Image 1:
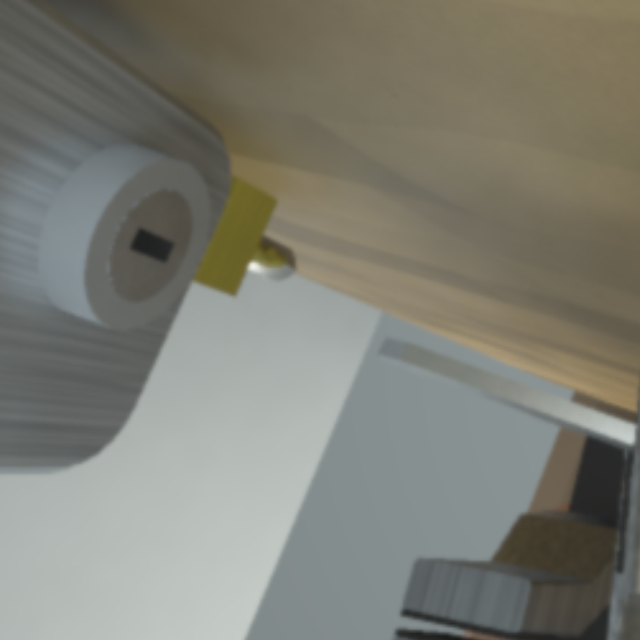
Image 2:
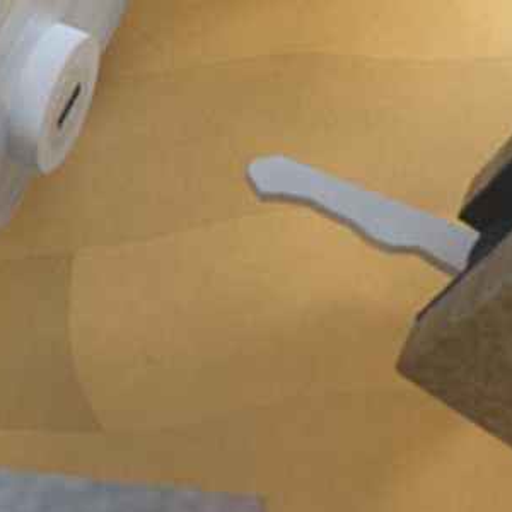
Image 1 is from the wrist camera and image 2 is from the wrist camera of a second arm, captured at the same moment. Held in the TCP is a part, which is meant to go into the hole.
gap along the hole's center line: 26.3 mm
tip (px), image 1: (384, 348)
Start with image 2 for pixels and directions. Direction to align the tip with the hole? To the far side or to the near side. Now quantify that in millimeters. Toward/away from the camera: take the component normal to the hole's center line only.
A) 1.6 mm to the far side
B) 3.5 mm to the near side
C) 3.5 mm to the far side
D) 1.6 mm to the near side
A
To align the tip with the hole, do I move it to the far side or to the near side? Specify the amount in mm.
far side, 1.6 mm
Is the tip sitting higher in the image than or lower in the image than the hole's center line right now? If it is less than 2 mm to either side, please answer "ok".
ok
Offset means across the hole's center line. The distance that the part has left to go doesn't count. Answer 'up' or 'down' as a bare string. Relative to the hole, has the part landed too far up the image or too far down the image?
up
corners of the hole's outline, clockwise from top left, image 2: (79, 80), (80, 91), (58, 131), (56, 120)
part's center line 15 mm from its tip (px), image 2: (356, 213)
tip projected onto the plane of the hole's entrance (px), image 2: (67, 98)
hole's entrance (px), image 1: (152, 245)
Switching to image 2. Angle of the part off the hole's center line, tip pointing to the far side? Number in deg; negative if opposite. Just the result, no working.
0.0
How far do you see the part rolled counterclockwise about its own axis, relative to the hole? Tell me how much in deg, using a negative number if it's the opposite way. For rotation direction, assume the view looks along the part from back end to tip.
-7.0
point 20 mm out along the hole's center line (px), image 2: (204, 159)
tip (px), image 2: (249, 170)
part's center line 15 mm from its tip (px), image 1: (517, 397)
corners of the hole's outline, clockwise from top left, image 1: (138, 227), (175, 243), (165, 263), (128, 248)
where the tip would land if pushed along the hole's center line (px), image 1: (145, 261)
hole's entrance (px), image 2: (68, 105)
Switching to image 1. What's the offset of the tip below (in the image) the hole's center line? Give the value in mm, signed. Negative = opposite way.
1.8
